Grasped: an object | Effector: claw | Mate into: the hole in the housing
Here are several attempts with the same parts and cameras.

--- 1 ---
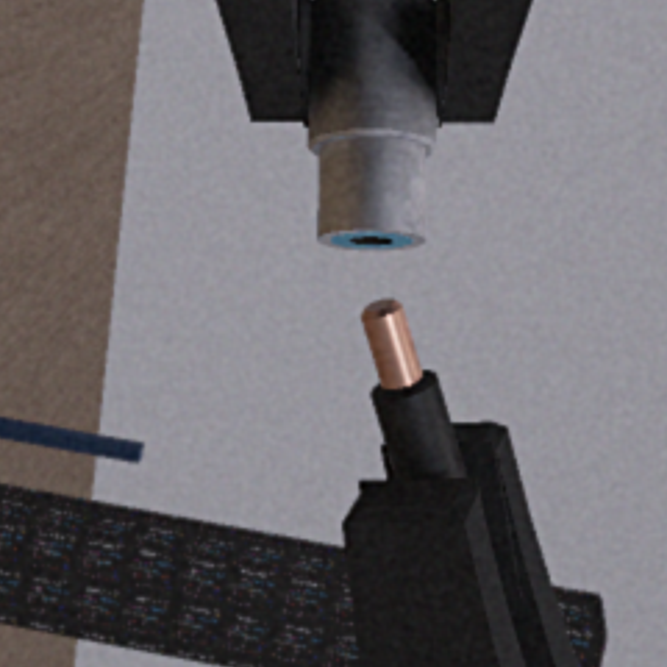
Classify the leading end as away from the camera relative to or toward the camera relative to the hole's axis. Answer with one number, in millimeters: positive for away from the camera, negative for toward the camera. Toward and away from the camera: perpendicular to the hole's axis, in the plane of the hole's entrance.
-3.8
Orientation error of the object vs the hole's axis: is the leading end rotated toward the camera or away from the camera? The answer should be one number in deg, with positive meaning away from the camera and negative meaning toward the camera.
-27
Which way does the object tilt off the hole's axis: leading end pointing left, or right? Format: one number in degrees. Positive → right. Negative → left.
-17
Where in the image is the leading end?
[379, 304]
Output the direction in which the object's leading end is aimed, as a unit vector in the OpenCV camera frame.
[-0.28, -0.95, -0.16]

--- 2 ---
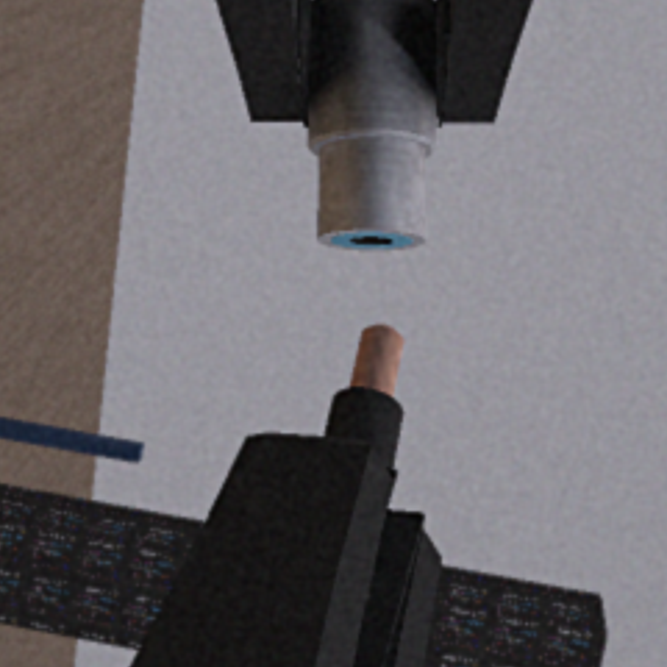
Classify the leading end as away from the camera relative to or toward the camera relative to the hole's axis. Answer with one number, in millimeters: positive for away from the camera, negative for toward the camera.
-0.5
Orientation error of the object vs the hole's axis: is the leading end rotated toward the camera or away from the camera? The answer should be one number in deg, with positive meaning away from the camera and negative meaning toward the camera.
27
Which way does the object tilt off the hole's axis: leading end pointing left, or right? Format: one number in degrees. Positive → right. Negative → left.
10
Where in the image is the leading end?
[383, 332]
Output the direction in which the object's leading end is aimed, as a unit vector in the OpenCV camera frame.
[0.20, -0.71, 0.67]

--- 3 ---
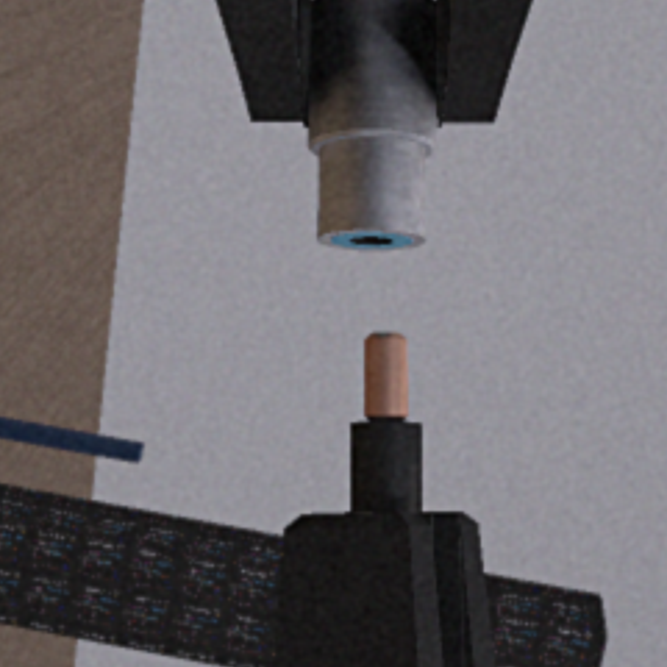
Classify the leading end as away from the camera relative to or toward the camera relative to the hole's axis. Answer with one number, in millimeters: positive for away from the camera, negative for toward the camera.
-0.6
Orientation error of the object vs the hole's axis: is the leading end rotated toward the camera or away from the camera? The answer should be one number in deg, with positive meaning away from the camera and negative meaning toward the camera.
-1
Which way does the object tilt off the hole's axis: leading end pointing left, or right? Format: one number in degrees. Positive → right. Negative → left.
0
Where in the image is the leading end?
[385, 333]
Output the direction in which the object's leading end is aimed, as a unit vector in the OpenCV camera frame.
[0.01, -0.96, 0.27]

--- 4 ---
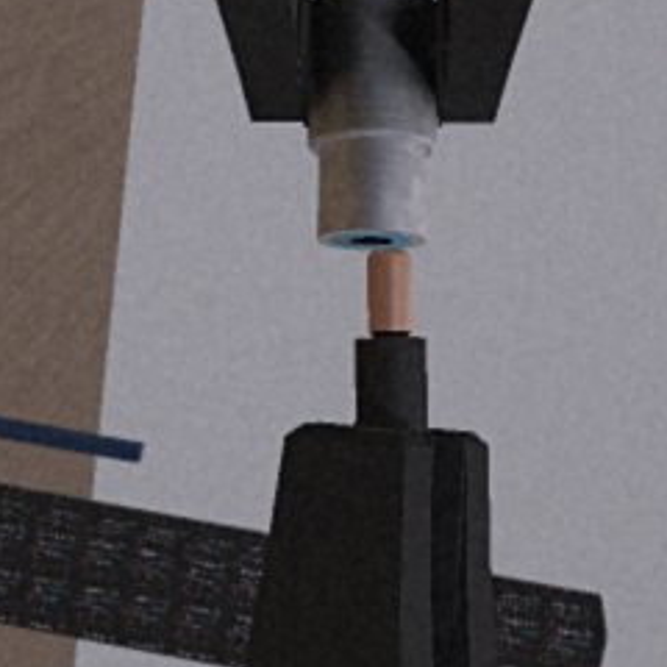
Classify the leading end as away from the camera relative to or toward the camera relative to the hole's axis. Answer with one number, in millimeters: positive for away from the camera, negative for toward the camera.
-5.1
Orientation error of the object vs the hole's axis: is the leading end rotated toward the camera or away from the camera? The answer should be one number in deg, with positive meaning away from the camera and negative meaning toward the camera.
-3
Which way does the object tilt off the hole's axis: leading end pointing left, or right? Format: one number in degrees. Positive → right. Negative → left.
-1
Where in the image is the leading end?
[388, 249]
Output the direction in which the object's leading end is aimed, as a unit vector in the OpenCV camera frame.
[-0.01, -0.97, 0.22]

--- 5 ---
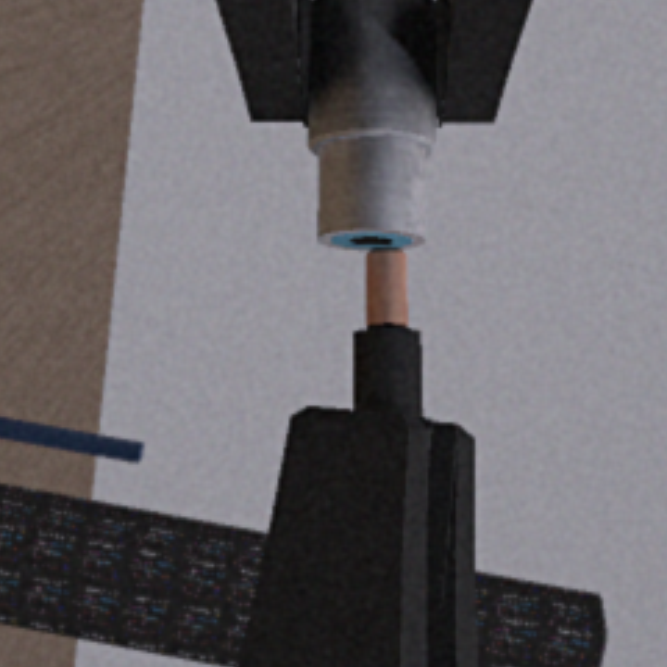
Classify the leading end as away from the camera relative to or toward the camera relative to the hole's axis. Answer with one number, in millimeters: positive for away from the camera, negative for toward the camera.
4.7
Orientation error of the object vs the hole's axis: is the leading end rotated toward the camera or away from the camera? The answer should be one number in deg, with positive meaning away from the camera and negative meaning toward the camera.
1
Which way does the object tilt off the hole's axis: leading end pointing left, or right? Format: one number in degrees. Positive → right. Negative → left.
-1
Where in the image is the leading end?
[386, 249]
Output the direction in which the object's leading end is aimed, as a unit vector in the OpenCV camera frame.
[0.00, -0.95, 0.30]

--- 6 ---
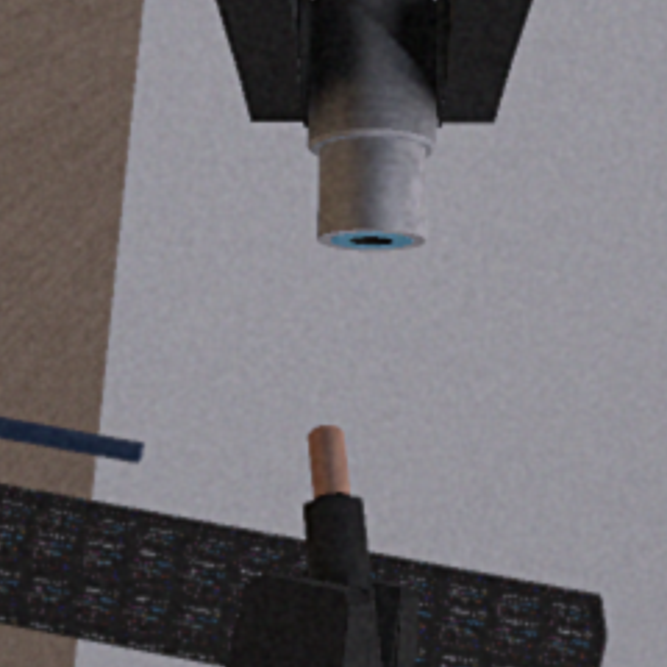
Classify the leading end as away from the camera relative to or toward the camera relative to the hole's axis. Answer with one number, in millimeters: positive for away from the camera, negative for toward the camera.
33.4
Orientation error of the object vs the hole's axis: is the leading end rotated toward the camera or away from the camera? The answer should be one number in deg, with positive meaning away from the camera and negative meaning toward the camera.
12
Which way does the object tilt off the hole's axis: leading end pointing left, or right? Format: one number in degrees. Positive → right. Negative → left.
-7
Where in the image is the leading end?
[325, 428]
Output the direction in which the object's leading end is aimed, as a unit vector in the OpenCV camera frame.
[-0.11, -0.87, 0.48]

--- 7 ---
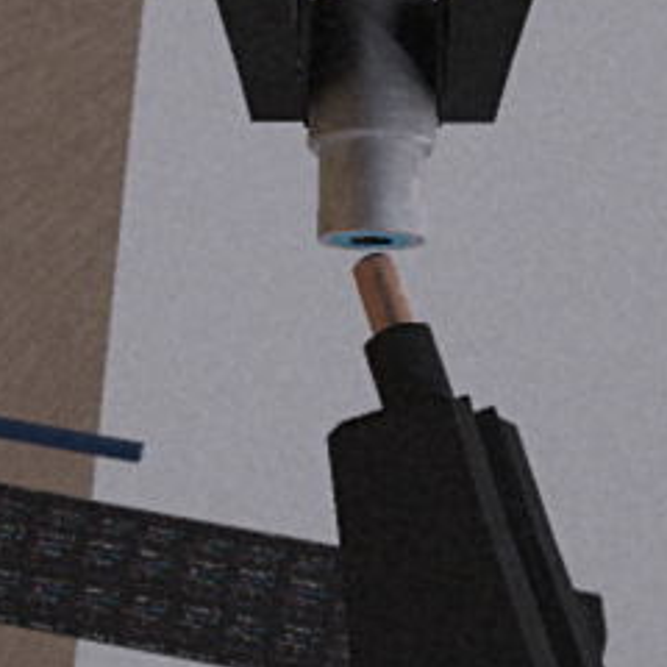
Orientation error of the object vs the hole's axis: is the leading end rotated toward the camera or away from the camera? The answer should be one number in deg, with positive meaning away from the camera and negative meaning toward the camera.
12
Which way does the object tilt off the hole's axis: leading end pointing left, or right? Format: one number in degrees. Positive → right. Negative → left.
-18
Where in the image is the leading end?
[370, 259]
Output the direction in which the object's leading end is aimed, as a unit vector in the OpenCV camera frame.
[-0.29, -0.84, 0.45]

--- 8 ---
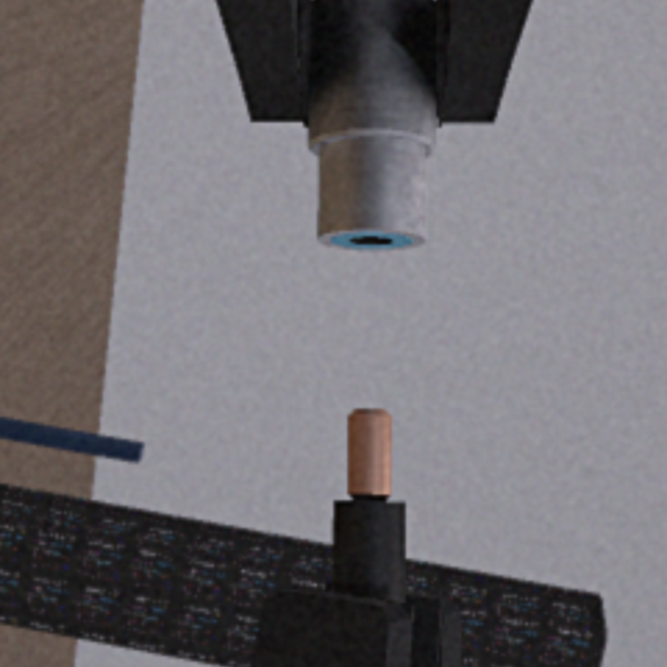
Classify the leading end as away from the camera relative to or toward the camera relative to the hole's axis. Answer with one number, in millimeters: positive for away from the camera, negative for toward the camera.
0.0
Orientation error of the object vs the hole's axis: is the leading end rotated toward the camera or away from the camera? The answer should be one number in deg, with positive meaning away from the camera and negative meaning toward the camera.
0
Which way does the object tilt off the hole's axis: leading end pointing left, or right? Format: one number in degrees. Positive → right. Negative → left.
0
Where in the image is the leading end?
[370, 409]
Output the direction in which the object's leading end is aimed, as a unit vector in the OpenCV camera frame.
[0.01, -0.96, 0.28]
